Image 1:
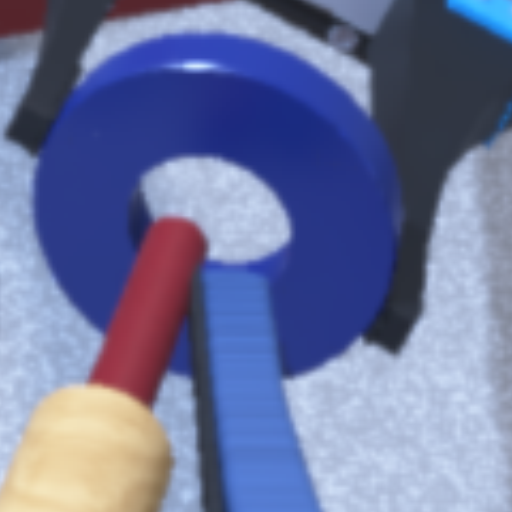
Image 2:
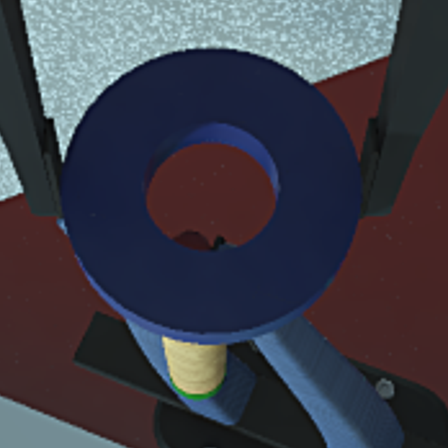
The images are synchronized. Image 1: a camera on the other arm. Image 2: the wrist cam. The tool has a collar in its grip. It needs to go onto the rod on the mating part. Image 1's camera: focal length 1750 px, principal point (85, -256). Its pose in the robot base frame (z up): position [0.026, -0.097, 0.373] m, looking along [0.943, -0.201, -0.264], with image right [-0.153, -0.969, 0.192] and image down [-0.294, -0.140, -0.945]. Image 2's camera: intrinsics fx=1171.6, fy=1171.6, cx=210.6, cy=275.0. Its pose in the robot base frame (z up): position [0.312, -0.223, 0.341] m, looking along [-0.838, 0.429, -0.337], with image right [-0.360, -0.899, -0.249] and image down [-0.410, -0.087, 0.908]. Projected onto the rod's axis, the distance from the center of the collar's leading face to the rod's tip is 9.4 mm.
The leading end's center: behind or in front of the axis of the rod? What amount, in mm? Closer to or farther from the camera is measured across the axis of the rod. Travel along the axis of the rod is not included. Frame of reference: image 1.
Behind, 4.5 mm
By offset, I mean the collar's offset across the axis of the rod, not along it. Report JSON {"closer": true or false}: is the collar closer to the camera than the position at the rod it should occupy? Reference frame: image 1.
{"closer": false}
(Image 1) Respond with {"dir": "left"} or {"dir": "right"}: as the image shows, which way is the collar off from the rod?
{"dir": "right"}
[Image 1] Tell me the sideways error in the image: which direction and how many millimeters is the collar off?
Right, 2.5 mm
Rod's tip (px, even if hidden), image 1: (178, 240)
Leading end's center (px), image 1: (208, 230)
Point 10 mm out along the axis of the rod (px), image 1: (199, 185)
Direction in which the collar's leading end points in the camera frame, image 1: [-0.26, 0.31, -0.91]
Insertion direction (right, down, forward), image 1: [-0.26, 0.31, -0.91]
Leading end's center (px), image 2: (211, 203)
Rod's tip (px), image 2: (189, 250)
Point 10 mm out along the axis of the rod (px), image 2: (187, 231)
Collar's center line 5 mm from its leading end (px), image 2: (211, 191)
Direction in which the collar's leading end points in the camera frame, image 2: [0.00, 0.24, 0.97]
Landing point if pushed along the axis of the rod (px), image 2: (211, 223)
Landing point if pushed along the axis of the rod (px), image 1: (189, 284)
